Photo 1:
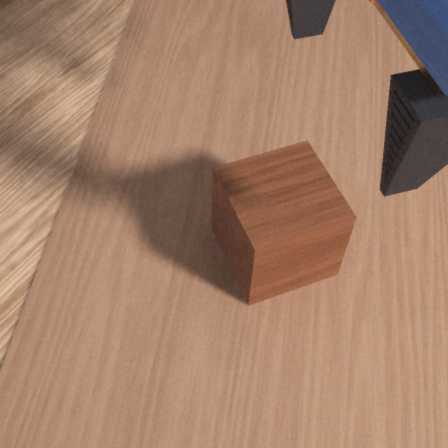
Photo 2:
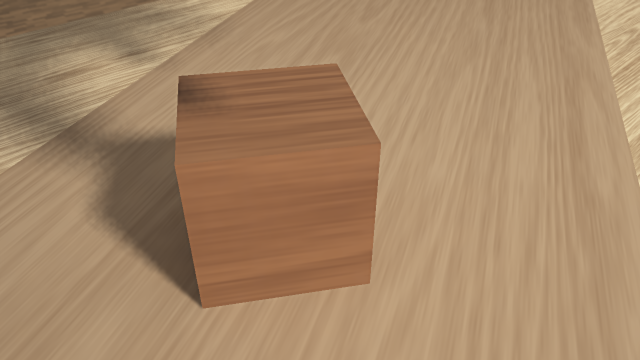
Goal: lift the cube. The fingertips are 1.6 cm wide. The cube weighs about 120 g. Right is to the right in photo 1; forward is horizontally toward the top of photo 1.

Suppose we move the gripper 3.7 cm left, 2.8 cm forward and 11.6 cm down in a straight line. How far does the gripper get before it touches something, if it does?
About 7.8 cm
